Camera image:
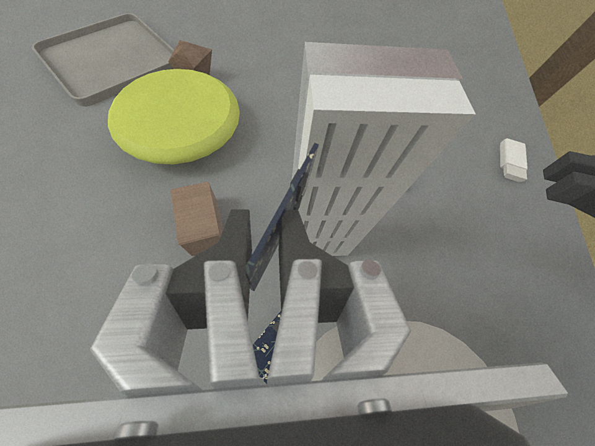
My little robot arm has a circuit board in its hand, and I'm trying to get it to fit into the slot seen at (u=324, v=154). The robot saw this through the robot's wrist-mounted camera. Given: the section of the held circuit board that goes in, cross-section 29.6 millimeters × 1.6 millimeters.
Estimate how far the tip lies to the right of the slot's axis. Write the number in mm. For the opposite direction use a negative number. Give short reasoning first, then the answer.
Tip at (309,170), slot at (324,154)
Gap along the axis ≈ 6.8 mm
Pushed straight in, it lands at (308,156)
Its miss has a component of 15.9 px left
Scale that way ≈ 2.6 px/mm
Offset = 15.9 / 2.6 = 6.1 mm
Final answer: -6.1

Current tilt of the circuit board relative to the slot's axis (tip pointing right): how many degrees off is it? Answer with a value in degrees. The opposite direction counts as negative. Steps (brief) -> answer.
Tip at (309,170)
30 mm back along its center line: (273,237)
If it were straight, that would be at (316,246)
The difference has a component of 41.0 px left
At about 3.06 px/mm, that's 41.0 / 3.06 = 13.4 mm
Its rear end leans asin(13.4 / 30) = 27° that way, so its tip points right
Final answer: +27
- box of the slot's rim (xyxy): [315, 123, 336, 178]
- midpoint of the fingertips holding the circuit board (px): (265,231)
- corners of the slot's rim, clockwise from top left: (328,123), (336,123), (321,178), (315,178)
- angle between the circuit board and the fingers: 34 degrees
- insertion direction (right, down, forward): [-0.05, -0.91, 0.41]
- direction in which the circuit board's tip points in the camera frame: [0.41, -0.82, 0.40]
